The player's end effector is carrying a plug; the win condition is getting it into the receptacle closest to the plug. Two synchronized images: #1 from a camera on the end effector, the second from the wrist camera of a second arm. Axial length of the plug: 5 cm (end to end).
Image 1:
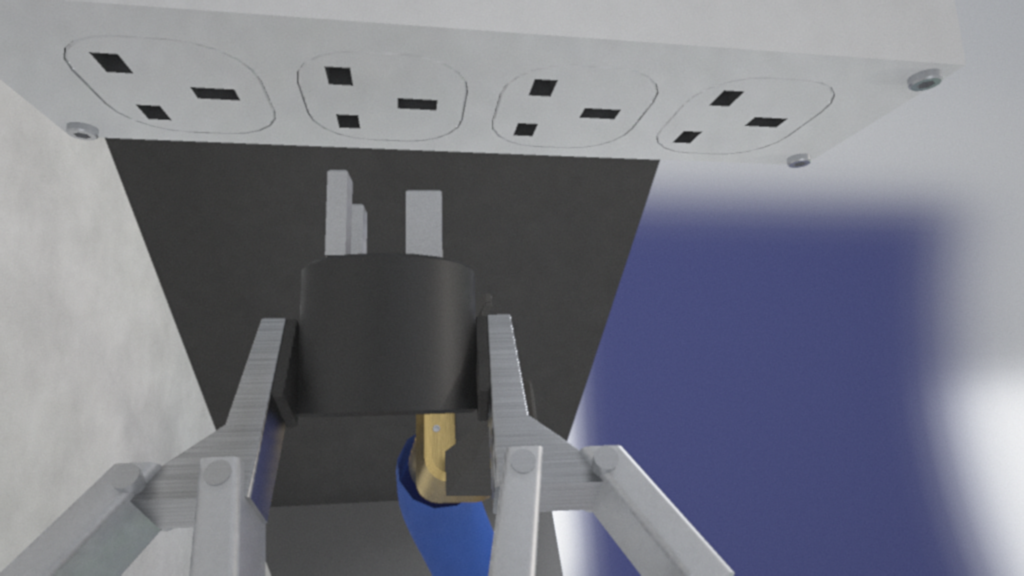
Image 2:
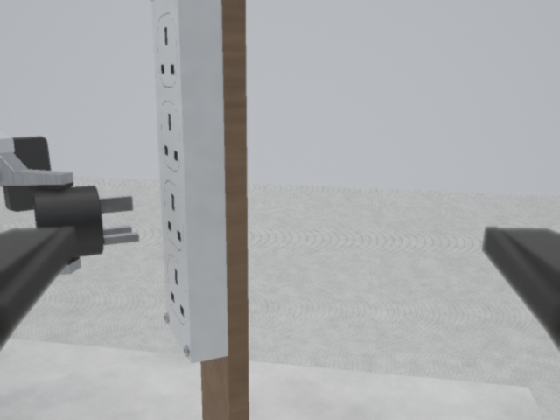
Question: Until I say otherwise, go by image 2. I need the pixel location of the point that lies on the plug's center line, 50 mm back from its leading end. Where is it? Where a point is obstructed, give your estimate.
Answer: [36, 225]
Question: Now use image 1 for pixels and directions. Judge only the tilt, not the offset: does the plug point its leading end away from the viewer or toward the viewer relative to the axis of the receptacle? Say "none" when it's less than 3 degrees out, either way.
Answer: none
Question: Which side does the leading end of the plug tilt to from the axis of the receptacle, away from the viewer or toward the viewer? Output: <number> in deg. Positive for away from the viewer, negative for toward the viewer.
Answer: 0
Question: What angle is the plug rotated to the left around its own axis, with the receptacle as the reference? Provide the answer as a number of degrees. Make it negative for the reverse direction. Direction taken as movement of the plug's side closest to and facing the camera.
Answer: 5
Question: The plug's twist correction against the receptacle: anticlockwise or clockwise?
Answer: The twist correction is clockwise.
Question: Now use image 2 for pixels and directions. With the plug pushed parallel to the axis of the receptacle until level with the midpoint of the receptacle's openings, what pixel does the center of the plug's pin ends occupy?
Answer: [173, 212]
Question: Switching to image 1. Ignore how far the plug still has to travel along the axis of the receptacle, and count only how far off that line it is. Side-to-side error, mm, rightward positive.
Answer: 1.6 mm
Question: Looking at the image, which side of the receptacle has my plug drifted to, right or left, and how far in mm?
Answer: Right, 1.6 mm
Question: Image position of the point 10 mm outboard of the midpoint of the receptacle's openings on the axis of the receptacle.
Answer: [385, 142]
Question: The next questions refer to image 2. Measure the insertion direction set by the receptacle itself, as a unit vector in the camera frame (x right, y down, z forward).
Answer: [0.91, -0.10, 0.41]
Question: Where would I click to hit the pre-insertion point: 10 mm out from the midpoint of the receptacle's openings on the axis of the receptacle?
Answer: [156, 216]
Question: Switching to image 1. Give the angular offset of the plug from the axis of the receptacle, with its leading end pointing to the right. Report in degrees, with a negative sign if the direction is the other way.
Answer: 0
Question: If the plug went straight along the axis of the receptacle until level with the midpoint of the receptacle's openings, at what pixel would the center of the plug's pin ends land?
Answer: [392, 102]
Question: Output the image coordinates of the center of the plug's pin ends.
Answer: [391, 192]
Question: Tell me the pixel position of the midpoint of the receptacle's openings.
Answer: [385, 102]
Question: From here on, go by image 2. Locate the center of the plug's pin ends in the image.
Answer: [133, 216]
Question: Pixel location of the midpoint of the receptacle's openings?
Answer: [173, 215]
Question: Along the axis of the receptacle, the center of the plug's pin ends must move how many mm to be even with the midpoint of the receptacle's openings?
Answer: 22.4 mm
